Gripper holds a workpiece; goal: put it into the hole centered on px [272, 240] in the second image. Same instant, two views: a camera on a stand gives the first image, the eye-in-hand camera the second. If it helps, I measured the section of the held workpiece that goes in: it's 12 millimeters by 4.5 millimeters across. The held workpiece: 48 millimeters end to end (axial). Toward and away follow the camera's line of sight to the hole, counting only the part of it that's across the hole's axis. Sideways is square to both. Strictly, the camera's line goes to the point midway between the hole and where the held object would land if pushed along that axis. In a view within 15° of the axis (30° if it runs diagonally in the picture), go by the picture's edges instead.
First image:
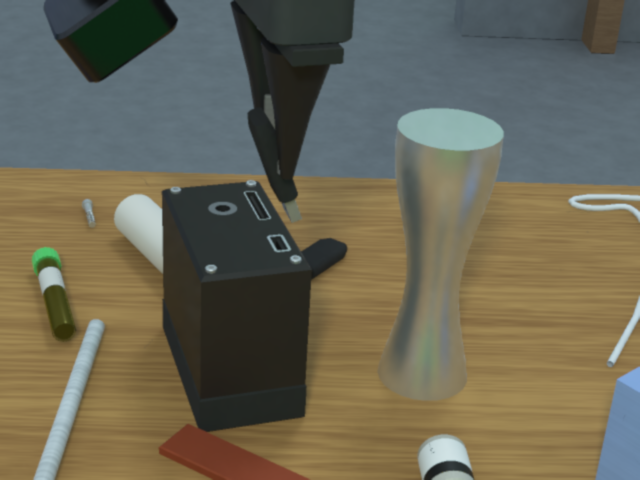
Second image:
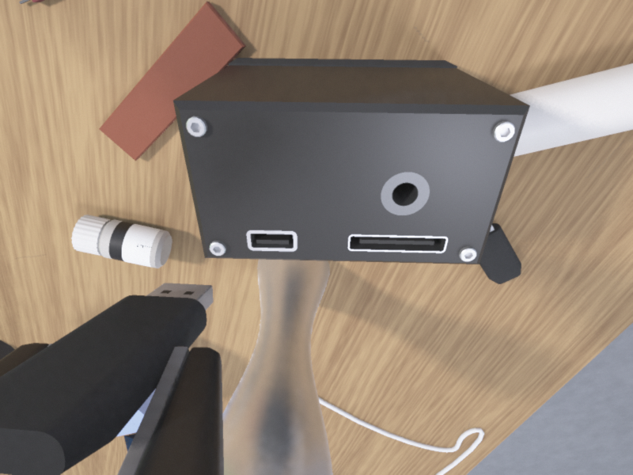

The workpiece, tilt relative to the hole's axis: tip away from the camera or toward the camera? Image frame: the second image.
away
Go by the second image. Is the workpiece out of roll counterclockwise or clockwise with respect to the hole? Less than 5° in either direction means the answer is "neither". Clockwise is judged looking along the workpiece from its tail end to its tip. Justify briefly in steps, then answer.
Across its tip, its midline runs from (188, 283) to (189, 301)
Matched to the hole, that would run from (188, 283) to (189, 301)
So it's rolled about 0°
Final answer: neither
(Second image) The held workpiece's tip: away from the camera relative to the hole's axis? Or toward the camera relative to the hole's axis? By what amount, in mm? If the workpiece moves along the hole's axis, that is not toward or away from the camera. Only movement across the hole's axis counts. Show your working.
The second image: tip at (188, 292), hole at (272, 240)
The first image: tip at (292, 213), hole at (278, 243)
Let g be the gap along the axis, d the offset away from the second image's camera, and s the offset to the right in the second image
s ≈ -15.7 mm
In the second image it looks 16.6 mm out along the axis: 0.57 g + 0.81 d + 0.11 s = 16.6
In the first image it looks 12.1 mm out along the axis: 0.88 g - 0.04 d + 0.48 s = 12.1
Solving: g = 22.6 mm, d = 6.7 mm
Final answer: away, 6.7 mm
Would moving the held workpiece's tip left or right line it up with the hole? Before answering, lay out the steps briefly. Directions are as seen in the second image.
Tip at (188, 292), hole at (272, 240)
Gap along the axis ≈ 22.7 mm
Pushed straight in, it lands at (214, 240)
Its miss has a component of 54.6 px left
Scale that way ≈ 3.47 px/mm
Offset = 54.6 / 3.47 = 15.7 mm
Final answer: right
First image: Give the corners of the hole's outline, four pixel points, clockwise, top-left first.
(269, 236), (280, 235), (288, 249), (277, 250)
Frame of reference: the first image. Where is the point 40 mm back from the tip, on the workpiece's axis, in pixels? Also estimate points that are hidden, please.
(263, 133)
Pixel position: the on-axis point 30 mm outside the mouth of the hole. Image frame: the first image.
(281, 179)
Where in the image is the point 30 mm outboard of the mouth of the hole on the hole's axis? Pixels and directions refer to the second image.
(254, 315)
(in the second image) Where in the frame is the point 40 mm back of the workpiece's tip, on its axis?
(59, 404)
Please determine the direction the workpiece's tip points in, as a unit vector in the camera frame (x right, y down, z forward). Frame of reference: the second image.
[0.08, -0.22, 0.97]
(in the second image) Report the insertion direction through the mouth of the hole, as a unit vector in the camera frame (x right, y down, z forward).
[0.03, -0.55, 0.84]
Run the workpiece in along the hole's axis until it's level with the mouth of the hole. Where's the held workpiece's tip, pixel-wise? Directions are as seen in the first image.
(290, 262)
